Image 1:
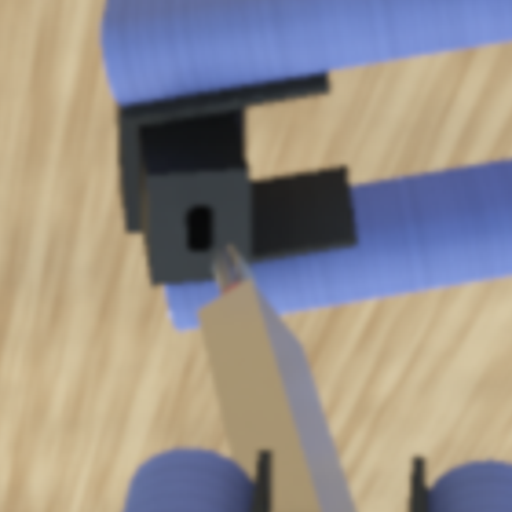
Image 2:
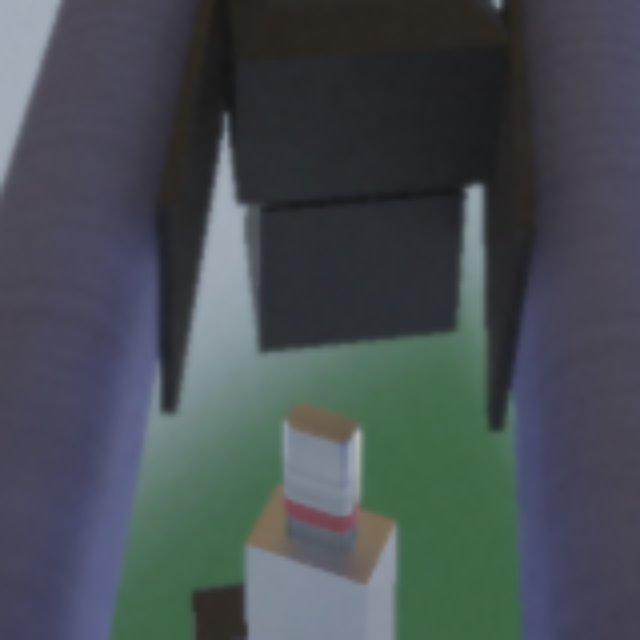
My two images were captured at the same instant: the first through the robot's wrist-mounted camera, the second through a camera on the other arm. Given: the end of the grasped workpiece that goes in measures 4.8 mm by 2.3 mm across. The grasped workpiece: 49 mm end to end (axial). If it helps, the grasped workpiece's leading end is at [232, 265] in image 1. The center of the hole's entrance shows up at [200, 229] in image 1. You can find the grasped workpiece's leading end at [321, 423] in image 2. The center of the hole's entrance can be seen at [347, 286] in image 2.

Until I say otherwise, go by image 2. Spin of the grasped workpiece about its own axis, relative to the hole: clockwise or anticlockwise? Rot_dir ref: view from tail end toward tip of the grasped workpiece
anticlockwise
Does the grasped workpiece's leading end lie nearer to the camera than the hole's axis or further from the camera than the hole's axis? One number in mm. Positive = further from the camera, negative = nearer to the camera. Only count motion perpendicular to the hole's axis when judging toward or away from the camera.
-2.0
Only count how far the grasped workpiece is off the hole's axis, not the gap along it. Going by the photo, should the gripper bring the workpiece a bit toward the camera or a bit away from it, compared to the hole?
A bit away from the camera, 2.0 mm.
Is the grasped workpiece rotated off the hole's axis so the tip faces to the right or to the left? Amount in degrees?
left, 1°
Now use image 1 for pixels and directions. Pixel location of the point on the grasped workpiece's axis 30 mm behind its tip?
[297, 492]
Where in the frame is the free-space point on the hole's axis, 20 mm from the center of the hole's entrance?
[228, 351]
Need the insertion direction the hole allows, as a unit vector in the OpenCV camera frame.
[-0.24, -0.50, 0.83]
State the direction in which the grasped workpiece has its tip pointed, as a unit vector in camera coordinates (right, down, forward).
[-0.26, -0.52, 0.82]
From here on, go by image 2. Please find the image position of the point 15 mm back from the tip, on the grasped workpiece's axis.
[321, 590]
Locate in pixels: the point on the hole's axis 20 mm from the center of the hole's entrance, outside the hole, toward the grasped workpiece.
[339, 514]
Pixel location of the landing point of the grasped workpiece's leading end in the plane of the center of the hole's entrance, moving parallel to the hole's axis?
[324, 309]
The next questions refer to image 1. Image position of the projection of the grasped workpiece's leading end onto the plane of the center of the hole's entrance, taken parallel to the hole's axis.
[218, 212]
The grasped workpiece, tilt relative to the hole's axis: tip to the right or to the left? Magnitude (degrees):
left, 1°
